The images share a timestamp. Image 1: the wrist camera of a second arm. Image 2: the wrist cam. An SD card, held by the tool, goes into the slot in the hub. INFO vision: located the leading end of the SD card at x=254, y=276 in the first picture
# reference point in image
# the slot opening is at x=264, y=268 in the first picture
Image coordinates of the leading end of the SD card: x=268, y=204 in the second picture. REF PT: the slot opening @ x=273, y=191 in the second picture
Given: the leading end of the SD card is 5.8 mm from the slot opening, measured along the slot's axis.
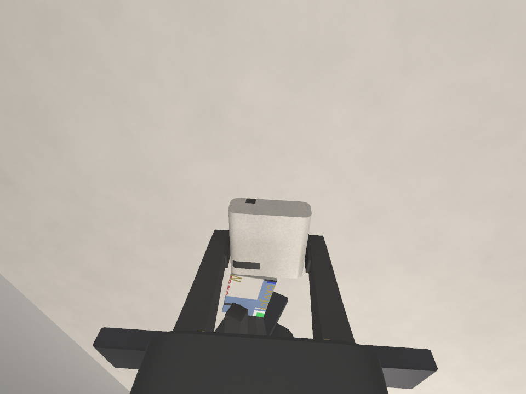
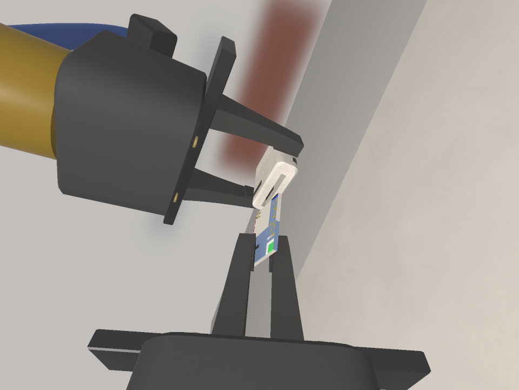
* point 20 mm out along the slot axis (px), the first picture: x=263, y=295
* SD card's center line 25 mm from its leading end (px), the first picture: x=245, y=305
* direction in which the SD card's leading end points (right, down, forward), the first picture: [0.22, -0.82, -0.52]
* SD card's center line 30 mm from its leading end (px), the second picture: x=261, y=255
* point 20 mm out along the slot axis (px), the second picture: x=272, y=217
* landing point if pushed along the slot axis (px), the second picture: x=268, y=197
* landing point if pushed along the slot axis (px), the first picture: x=254, y=268
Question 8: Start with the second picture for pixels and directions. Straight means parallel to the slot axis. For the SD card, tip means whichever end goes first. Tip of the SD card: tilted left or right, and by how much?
Right by 3.8°
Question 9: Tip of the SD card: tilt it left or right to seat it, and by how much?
Left by 3.8°
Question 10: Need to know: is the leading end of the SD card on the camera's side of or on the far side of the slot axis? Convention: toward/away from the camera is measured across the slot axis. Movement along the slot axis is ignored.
far side
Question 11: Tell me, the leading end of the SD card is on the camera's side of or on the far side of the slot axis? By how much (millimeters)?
far side, 4.6 mm
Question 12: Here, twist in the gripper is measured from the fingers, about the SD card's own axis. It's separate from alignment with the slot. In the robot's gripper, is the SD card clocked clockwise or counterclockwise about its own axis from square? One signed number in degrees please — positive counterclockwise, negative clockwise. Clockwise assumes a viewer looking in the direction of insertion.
-27.5
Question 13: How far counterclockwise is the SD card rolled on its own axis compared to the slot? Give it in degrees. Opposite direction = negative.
-4.5
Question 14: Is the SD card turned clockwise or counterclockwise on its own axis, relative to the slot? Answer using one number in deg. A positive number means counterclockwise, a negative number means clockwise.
-4.5
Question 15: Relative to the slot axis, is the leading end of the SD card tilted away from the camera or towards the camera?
towards
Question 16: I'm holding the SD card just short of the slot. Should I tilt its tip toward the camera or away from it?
Away from the camera.
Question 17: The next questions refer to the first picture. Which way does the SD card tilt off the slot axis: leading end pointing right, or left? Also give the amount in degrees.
right, 10.9 degrees
